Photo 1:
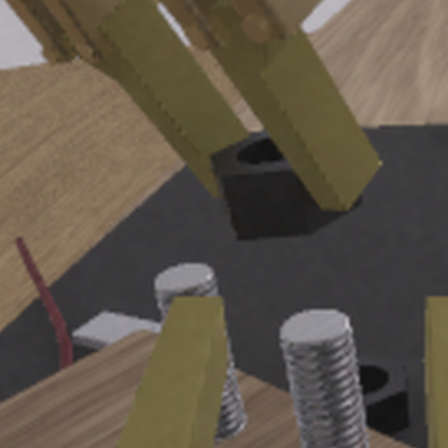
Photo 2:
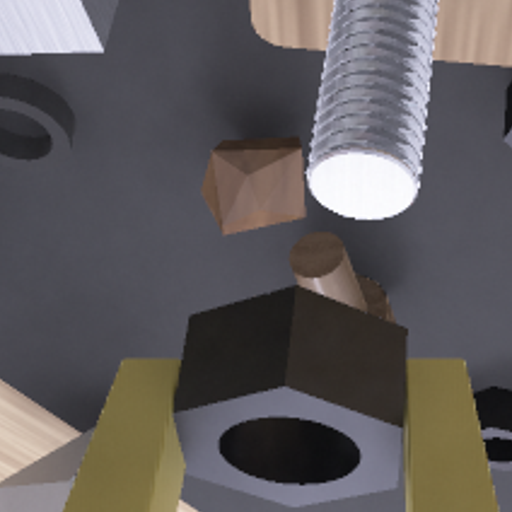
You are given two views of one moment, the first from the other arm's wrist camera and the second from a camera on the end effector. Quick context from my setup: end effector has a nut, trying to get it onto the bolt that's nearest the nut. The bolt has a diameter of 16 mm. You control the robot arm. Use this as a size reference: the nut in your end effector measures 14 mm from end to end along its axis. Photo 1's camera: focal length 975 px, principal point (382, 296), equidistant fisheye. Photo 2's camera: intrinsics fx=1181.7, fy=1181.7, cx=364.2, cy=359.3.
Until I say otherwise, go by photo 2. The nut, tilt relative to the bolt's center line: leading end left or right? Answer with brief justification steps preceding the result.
Leading end at (300, 354)
10 mm back along its center line: (292, 425)
If it were straight, that would be at (289, 427)
The difference has a component of 2.9 px right
At about 8.49 px/mm, that's 2.9 / 8.49 = 0.3 mm
Its back end leans asin(0.3 / 10) = 2° that way, so its leading end points left
Answer: left
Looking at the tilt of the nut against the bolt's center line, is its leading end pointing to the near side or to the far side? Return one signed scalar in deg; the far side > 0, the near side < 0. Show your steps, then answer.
If it were straight, the nut would be seen about 61° from end-on
It's seen about 58° from end-on
Its back end leans 61 - 58 = 3° to the near side, so its leading end points to the far side
Answer: 3
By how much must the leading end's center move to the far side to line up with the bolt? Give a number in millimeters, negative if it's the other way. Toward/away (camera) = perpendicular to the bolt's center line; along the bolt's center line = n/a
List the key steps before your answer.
Photo 2: leading end at (300, 354), bolt at (362, 187)
Photo 1: leading end at (292, 210), bolt at (314, 324)
Let g be the gap along the axis, d the offset away from photo 2's camera, and s the offset to the right in photo 2
s ≈ -4.9 mm
In photo 2 it looks 21.0 mm out along the axis: 0.79 g + 0.61 d + 0.01 s = 21.0
In photo 1 it looks -0.6 mm across the axis (right is positive): 0.83 d - 0.56 s = -0.6
Solving: g = 29.8 mm, d = -4.0 mm
Answer: 4.0
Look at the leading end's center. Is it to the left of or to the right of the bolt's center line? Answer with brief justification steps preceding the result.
Leading end at (300, 354), bolt at (362, 187)
Gap along the axis ≈ 29.7 mm
Pushed straight on, it lands at (329, 164)
Its miss has a component of 35.9 px left
Scale that way ≈ 7.35 px/mm
Offset = 35.9 / 7.35 = 4.9 mm
Answer: left
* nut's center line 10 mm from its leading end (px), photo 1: (281, 164)
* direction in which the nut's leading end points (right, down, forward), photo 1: [0.18, 0.87, 0.46]
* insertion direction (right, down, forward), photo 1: [0.12, 0.88, 0.45]
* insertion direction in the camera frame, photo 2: [0.10, -0.87, 0.49]
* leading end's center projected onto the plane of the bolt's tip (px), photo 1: (314, 339)
